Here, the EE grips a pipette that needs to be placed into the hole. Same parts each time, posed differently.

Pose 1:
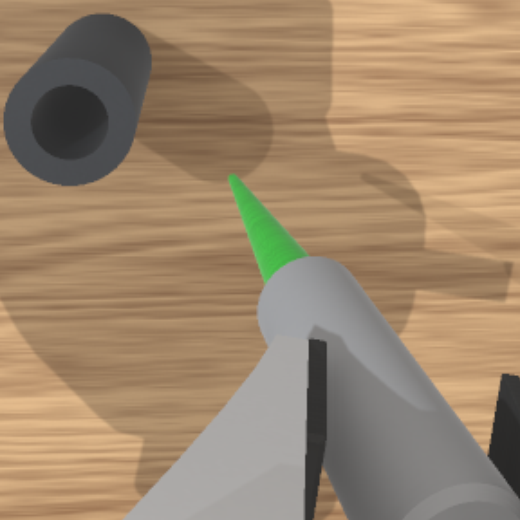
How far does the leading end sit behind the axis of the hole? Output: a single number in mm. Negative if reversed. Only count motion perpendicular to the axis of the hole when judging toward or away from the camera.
+3.9
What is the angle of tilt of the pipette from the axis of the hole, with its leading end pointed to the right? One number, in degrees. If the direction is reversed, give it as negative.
-9
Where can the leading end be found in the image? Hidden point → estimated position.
(232, 178)
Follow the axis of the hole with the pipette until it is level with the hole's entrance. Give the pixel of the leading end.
(231, 168)
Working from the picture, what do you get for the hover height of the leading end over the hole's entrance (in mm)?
6.2 mm

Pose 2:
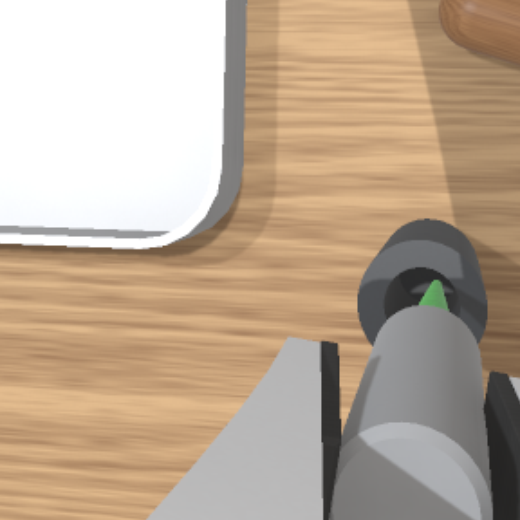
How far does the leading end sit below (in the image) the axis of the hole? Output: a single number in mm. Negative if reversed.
-4.9
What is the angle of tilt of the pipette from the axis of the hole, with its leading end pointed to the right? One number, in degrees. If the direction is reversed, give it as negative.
+1
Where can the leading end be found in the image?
(436, 284)
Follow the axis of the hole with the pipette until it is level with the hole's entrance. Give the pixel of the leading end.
(437, 281)
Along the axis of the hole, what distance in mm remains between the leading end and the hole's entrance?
Unclear from nearly end-on: roughly 0 to 20 mm. A look from the side would help.

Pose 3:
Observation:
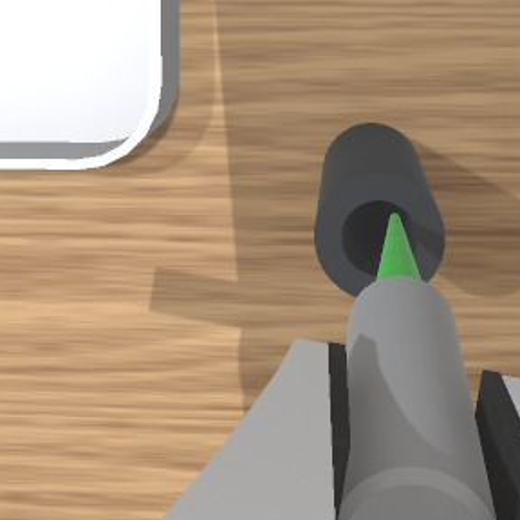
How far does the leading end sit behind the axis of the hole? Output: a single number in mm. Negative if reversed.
-4.0
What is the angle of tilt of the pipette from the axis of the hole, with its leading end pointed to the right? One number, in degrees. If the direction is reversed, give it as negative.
+2
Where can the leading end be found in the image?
(394, 217)
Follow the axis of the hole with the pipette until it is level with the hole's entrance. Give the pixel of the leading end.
(394, 216)
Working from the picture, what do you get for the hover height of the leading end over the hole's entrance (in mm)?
1.3 mm

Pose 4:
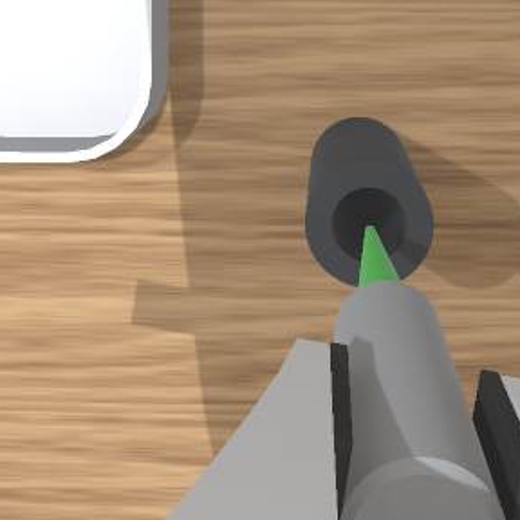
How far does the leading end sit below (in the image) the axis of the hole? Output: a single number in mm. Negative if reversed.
0.0
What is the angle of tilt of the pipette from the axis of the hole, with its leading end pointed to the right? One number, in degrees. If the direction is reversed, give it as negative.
0
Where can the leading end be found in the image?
(370, 229)
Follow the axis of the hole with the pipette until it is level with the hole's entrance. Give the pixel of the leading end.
(369, 224)
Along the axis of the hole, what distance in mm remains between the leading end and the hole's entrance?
Unclear from nearly end-on: roughly 0 to 18 mm. A look from the side would help.

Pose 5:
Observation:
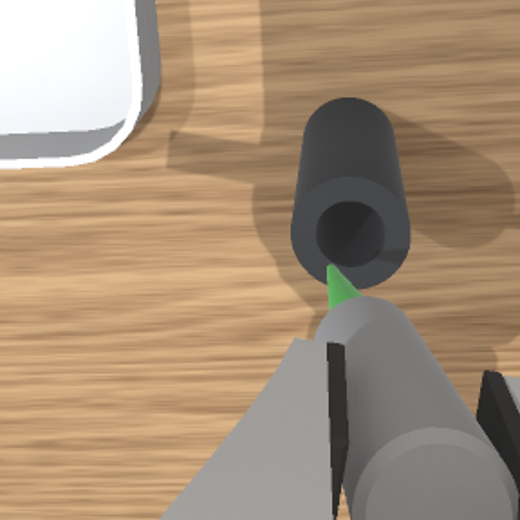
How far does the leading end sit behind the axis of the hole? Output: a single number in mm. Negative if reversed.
-0.1
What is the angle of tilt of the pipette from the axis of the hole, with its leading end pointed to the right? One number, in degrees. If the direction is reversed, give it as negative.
-6
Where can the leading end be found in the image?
(331, 268)
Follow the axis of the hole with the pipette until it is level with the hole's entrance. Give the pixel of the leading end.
(332, 233)
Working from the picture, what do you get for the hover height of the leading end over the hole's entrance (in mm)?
17.2 mm

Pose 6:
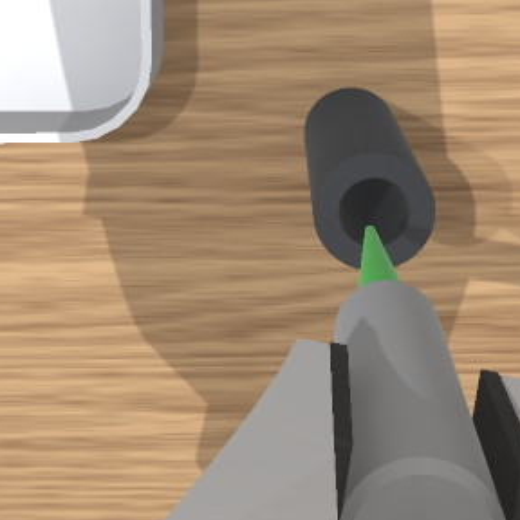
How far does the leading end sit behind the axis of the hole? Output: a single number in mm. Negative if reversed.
-1.6
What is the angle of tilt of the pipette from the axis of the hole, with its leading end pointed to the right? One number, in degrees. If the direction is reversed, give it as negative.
+1
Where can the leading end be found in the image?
(370, 229)
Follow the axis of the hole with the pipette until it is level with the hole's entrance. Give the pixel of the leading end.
(363, 207)
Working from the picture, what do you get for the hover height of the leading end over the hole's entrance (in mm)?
12.8 mm

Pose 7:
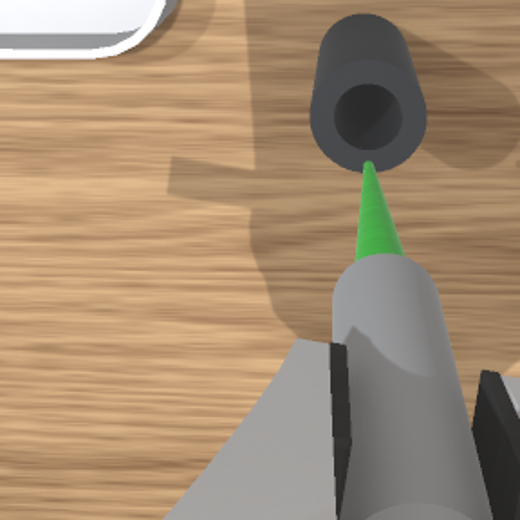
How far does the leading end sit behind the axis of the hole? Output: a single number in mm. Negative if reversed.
+2.9
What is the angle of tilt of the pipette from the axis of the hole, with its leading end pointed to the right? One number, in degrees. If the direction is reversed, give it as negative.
-1
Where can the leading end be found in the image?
(368, 165)
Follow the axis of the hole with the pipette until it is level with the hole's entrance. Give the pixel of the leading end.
(366, 130)
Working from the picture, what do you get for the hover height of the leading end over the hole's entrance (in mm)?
24.5 mm
